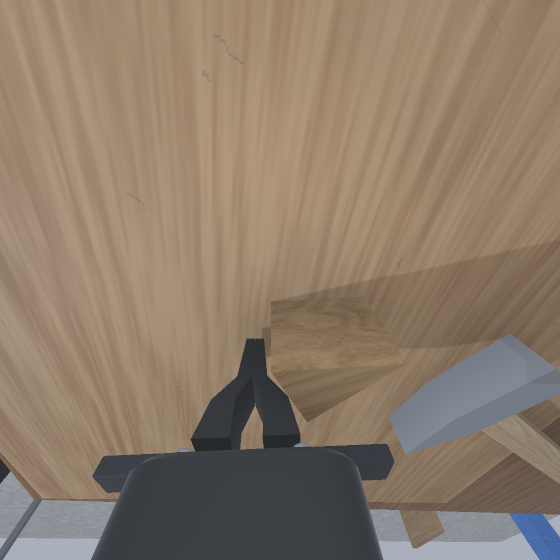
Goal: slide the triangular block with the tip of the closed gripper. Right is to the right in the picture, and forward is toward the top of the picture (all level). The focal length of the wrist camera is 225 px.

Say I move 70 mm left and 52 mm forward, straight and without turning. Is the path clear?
Yes

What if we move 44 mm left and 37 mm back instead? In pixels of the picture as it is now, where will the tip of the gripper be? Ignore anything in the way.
[186, 399]

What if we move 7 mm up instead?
[255, 365]
